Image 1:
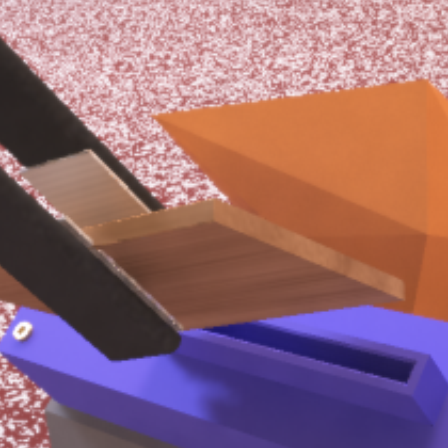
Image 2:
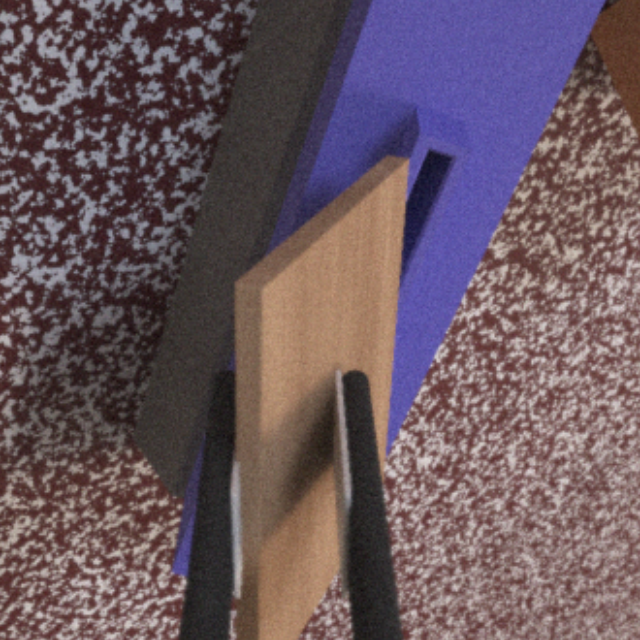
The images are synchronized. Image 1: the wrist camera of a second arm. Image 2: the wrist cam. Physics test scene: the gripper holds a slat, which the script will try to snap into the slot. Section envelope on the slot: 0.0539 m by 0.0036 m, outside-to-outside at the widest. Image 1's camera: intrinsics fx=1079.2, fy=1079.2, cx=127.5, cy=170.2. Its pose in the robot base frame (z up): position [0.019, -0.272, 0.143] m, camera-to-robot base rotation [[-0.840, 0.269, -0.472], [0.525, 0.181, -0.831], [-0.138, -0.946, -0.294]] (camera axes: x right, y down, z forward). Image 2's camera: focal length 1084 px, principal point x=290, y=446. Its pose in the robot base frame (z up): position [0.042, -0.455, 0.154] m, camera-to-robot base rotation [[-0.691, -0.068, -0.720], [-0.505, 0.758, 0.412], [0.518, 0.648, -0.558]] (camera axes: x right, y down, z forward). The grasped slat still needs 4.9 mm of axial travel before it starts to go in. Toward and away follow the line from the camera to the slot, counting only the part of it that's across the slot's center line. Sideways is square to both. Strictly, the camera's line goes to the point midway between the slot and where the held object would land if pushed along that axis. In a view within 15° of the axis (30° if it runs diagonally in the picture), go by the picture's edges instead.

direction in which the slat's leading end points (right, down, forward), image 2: [0.37, -0.46, 0.81]
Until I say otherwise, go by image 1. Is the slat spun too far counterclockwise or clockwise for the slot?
Counterclockwise
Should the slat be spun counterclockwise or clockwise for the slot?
Clockwise
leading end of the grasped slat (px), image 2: x=384, y=339
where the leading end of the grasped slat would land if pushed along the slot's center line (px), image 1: x=272, y=326
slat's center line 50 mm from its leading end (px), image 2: x=248, y=516
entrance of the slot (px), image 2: x=371, y=319
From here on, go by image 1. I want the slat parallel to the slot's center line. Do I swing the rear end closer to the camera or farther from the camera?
farther
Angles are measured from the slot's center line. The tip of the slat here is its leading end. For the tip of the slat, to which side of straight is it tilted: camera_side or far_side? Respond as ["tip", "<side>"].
["tip", "far_side"]
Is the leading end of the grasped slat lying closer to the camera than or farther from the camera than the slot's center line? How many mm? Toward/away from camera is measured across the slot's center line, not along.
farther, 1.1 mm
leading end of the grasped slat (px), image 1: x=260, y=311
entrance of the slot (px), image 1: x=267, y=336
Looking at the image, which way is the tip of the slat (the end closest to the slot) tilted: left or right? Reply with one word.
right
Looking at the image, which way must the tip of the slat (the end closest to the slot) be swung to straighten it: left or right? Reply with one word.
left
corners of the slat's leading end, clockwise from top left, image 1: x=139, y=320, x=404, y=281, x=405, y=300, x=139, y=337
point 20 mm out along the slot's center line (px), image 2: x=374, y=395
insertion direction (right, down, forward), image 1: [0.50, 0.60, 0.63]
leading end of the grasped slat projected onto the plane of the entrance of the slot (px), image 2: x=383, y=322
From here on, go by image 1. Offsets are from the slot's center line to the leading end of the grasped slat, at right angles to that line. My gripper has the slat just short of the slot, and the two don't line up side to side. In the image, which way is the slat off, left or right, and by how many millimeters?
Right, 1.7 mm
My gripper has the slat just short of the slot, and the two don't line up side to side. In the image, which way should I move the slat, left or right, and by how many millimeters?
Left, 1.7 mm
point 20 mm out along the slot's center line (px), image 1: x=215, y=274
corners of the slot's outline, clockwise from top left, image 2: x=428, y=151, x=452, y=159, x=324, y=456, x=303, y=450
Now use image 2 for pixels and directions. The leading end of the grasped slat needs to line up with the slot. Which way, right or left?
left
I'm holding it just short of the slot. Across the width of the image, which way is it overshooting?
To the right.
